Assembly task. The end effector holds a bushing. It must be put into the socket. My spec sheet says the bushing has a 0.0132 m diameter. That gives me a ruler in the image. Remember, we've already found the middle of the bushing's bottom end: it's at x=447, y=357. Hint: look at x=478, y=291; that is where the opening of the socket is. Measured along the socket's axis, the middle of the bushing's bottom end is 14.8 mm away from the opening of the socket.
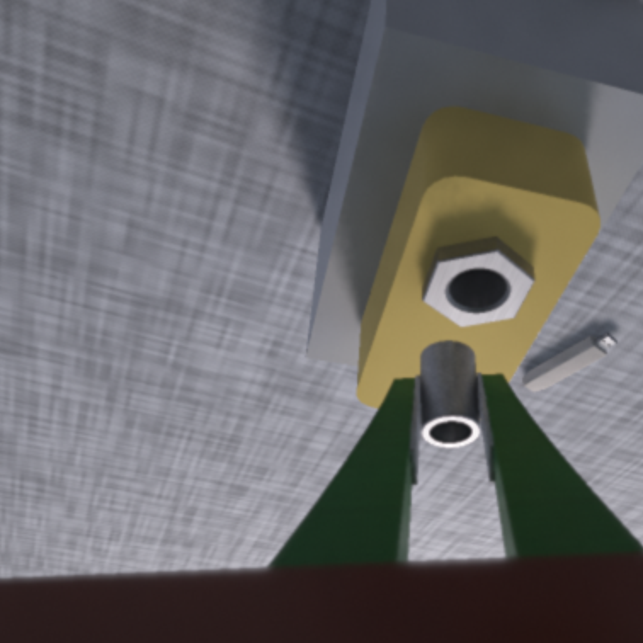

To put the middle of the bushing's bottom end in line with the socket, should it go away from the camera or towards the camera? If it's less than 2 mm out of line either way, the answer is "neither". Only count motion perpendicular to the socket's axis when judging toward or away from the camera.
towards

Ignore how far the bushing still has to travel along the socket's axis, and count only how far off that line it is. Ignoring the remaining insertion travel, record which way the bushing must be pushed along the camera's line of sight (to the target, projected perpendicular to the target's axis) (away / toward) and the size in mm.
Toward, 6.6 mm

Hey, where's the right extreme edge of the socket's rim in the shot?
x=507, y=290

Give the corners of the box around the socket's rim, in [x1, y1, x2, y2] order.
[449, 270, 507, 310]

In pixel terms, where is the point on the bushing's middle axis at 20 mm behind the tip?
x=450, y=429

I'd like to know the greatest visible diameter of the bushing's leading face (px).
55 px

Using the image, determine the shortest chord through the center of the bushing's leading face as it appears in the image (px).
34 px

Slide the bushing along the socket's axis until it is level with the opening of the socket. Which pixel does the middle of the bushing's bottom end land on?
x=446, y=311

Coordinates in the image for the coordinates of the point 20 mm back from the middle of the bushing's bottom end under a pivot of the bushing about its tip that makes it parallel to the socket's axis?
x=449, y=428

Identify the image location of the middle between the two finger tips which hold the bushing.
x=448, y=388

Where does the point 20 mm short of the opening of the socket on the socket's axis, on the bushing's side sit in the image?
x=482, y=356

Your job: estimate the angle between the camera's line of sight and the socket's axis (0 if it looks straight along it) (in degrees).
47°

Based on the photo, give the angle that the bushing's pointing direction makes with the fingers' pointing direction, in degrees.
35°
